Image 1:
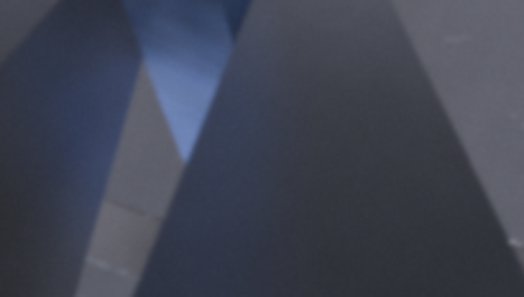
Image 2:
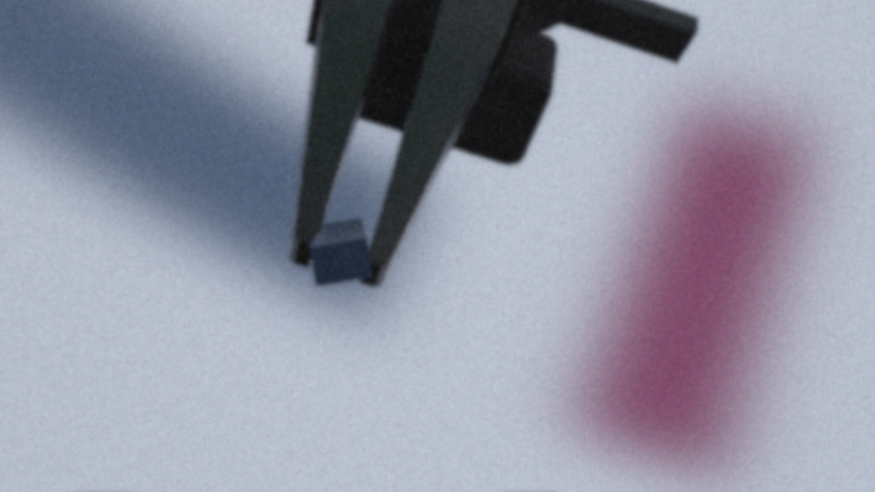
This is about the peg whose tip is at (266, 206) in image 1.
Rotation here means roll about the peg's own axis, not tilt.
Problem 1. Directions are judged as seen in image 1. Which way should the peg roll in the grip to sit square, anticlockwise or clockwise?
Anticlockwise

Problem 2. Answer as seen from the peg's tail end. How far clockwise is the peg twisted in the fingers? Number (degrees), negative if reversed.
26

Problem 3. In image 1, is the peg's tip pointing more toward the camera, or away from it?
Away

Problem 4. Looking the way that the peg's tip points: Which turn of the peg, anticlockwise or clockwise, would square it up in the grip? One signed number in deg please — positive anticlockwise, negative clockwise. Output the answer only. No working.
26

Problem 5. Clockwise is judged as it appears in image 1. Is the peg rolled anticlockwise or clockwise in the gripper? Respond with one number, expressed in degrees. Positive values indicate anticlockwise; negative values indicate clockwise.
-26
